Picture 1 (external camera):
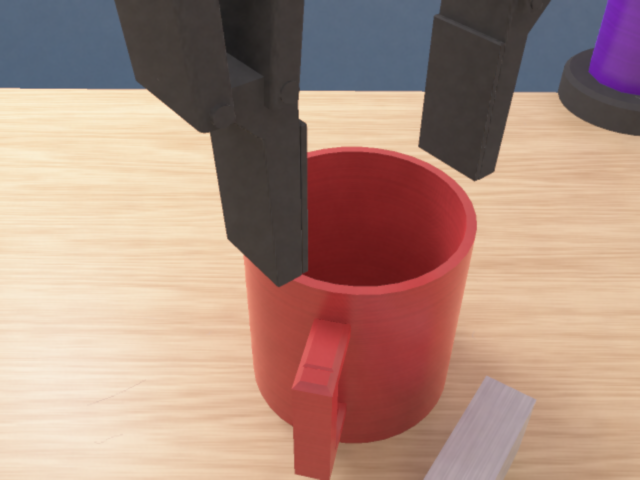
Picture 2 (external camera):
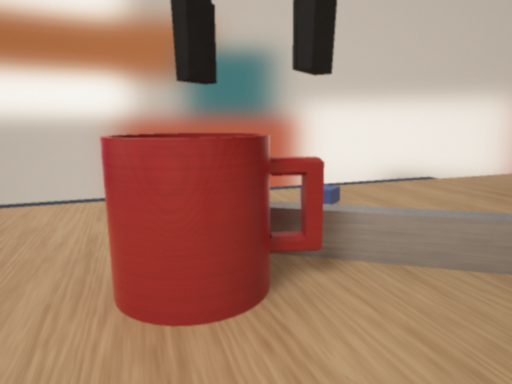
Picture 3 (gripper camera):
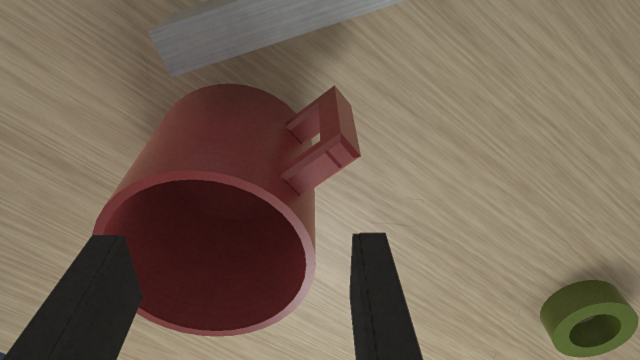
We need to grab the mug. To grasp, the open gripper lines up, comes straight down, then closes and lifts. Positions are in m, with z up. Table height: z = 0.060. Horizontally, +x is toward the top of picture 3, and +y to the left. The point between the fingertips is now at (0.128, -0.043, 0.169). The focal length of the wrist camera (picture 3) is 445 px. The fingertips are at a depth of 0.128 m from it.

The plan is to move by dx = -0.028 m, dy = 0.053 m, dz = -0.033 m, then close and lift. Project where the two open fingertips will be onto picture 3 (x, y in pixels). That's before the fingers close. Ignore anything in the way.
(40, 261) and (203, 260)

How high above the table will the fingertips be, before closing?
0.076 m

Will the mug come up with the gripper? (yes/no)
yes

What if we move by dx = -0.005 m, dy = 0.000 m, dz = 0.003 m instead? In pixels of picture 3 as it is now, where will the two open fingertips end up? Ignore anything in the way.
(134, 289) and (350, 286)

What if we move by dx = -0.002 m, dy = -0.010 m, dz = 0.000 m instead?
(169, 271) and (383, 269)

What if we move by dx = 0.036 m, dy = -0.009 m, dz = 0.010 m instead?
(125, 179) and (400, 177)
